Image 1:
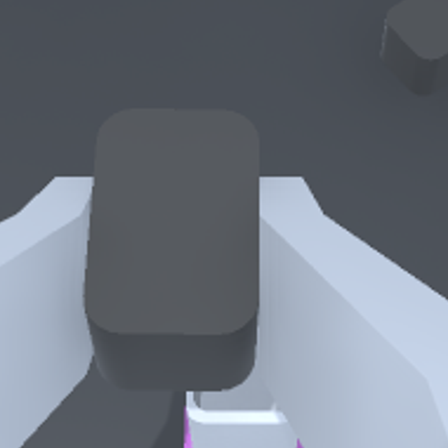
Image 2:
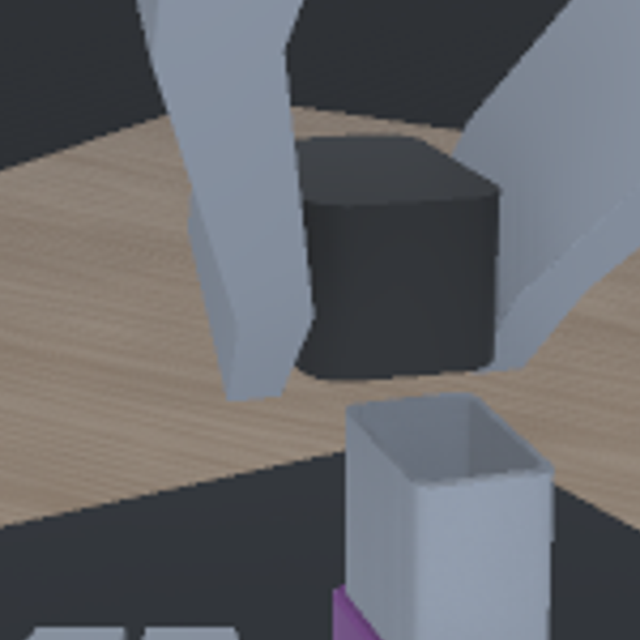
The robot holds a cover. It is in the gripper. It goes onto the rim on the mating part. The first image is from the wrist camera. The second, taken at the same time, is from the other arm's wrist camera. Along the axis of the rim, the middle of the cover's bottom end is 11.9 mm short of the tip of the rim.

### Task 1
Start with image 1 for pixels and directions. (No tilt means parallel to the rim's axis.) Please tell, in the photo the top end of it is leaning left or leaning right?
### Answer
right
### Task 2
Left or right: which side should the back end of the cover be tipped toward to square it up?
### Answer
Left
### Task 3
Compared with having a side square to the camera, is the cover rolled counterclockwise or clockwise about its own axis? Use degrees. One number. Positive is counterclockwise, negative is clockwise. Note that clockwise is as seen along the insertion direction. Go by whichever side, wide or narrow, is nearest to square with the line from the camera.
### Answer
-5
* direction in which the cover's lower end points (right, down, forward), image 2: [-0.01, 0.93, 0.36]
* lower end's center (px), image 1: (179,280)
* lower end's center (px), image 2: (362,335)
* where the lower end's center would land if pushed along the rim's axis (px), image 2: (362,438)
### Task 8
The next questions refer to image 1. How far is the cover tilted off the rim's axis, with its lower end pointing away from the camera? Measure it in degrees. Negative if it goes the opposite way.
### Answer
-2
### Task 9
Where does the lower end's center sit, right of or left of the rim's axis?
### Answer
left
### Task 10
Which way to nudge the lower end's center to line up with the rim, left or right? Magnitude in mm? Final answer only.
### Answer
8.5 mm right
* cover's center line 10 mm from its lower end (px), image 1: (176,246)
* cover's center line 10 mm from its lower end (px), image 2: (363,244)
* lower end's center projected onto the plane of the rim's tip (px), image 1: (183,314)
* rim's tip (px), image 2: (446,437)
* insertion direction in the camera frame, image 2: [0.01, 0.92, 0.40]
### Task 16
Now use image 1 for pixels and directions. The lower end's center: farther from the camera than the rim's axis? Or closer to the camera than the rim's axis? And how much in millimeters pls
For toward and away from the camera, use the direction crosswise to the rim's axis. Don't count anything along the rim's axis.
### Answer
3.5 mm farther
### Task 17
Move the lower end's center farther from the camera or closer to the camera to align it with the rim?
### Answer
closer
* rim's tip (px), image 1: (243,332)
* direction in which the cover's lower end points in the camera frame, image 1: [-0.03, 0.54, 0.84]
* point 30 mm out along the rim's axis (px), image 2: (449,169)
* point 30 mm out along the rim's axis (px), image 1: (241,239)
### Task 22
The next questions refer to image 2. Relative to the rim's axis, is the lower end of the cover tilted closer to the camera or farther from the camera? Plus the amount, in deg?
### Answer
2° closer
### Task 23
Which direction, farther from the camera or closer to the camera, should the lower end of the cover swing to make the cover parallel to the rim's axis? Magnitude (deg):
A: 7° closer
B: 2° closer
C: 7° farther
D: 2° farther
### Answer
D
